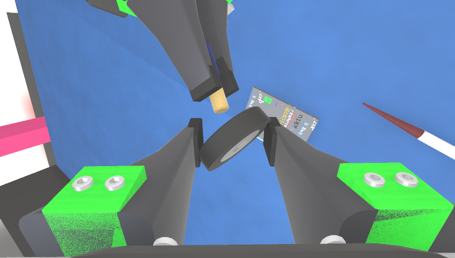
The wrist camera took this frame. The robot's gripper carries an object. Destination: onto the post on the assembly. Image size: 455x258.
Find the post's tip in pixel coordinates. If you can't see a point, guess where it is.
[222, 110]

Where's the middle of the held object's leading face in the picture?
[229, 132]

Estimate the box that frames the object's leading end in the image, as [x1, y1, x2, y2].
[197, 105, 259, 157]

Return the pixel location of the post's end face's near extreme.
[221, 109]

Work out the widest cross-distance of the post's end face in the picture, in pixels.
13 px

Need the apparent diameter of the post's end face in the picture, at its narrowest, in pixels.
4 px

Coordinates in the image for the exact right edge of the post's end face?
[228, 108]

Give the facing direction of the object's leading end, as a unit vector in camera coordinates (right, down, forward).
[-0.62, -0.75, 0.24]

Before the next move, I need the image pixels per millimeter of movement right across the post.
1.6

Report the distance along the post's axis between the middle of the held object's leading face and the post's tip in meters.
0.0144 m

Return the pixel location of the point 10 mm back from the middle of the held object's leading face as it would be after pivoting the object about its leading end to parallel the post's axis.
[234, 148]

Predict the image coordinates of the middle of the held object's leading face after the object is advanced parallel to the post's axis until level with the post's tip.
[221, 109]

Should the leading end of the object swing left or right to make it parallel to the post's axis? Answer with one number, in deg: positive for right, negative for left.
20.8

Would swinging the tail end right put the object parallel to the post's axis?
no

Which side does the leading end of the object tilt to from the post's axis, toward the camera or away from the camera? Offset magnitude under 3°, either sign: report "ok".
ok
